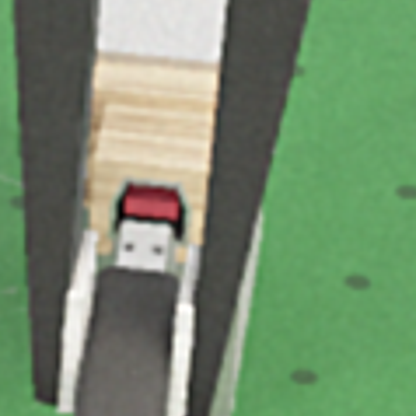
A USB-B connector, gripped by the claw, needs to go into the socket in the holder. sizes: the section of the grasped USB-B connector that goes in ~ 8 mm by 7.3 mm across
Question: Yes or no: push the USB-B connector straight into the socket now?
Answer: Yes. It's lined up and straight, so push it straight in.
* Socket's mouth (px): [150, 211]
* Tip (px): [144, 247]
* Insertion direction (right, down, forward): [0.20, -0.56, 0.81]
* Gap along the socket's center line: 8.0 mm
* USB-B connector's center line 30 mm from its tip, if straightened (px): [116, 387]
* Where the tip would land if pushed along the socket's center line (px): [151, 212]
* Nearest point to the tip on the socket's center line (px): [143, 246]
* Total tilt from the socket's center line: 2 deg
